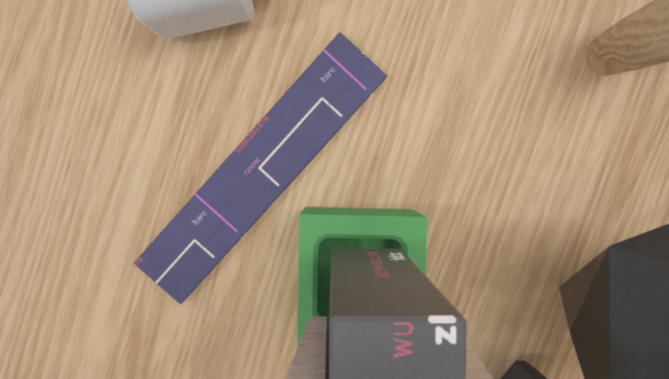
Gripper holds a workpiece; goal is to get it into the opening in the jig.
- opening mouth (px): (359, 281)
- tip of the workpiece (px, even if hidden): (367, 283)
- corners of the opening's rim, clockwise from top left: (318, 238), (403, 240), (400, 323), (316, 322)
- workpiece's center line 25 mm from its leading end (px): (374, 306)
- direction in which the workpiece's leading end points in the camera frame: [0.00, -0.04, 1.00]
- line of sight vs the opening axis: 18 degrees
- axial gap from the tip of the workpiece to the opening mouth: 3.1 mm
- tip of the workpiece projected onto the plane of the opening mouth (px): (366, 281)
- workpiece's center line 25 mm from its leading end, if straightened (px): (373, 307)
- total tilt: 1 degree
